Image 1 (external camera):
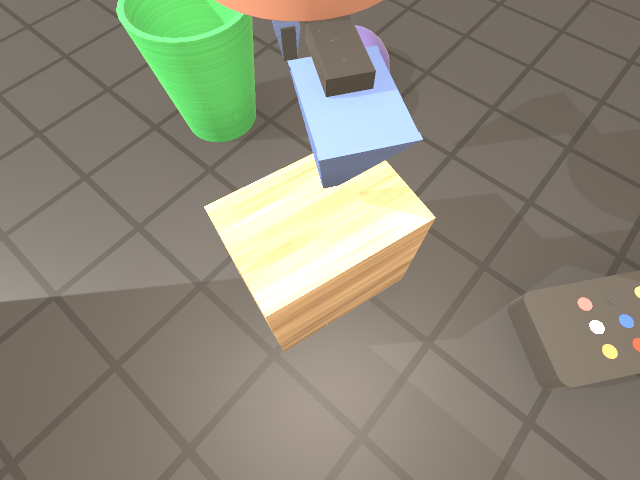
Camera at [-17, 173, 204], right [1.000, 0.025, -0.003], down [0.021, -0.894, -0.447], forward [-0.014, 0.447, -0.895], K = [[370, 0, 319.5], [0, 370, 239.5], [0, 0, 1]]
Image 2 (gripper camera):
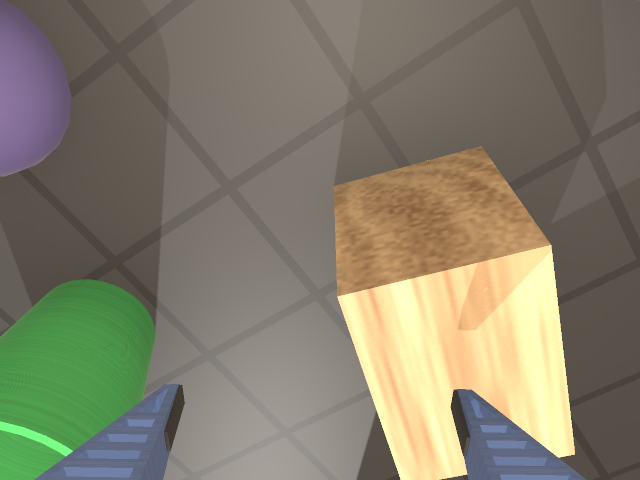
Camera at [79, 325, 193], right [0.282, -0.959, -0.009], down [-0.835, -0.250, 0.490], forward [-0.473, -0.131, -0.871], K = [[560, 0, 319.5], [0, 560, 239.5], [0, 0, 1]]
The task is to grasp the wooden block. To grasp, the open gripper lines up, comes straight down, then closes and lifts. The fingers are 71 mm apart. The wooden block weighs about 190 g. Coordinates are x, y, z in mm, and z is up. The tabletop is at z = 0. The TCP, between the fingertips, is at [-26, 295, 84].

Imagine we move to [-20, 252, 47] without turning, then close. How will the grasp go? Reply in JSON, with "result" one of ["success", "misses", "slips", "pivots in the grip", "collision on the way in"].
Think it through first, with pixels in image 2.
Open fingertips: [341, 327] and [559, 331]
Their height above the table: 47 mm
Way in: clear.
The fingers overlap it by 24 mm from their tips.
Width at the pads: 60 mm
Once gripped, the pads press on it about 15° from head-on.
Weight: about 190 g
Center of mass: [444, 308], 1 mm horizontally from the middle of where it's gripped
The pads can hold that.
Answer: {"result": "success"}

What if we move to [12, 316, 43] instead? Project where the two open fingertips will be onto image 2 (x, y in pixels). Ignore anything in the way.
[165, 184] and [408, 188]

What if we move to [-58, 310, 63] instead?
[135, 409] and [357, 412]

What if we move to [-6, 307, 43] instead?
[185, 244] and [414, 248]
